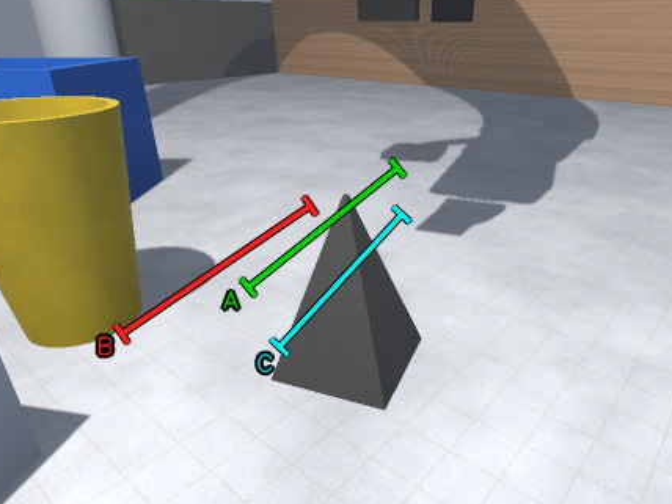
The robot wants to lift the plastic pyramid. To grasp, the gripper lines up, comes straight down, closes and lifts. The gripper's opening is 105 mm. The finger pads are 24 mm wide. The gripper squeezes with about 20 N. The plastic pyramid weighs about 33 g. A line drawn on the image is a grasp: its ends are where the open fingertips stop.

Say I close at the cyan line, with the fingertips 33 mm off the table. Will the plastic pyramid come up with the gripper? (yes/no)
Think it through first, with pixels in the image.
Open fingertips: (279, 346) and (401, 214)
Way in: clear.
The fingers overlap it by 29 mm from their tips.
Width at the pads: 19 mm
Once gripped, the pads press on it about 20° from head-on.
Weight: about 33 g
Center of mass: (349, 320), 0 mm horizontally from the middle of where it's gripped
The pads can hold that.
Answer: yes
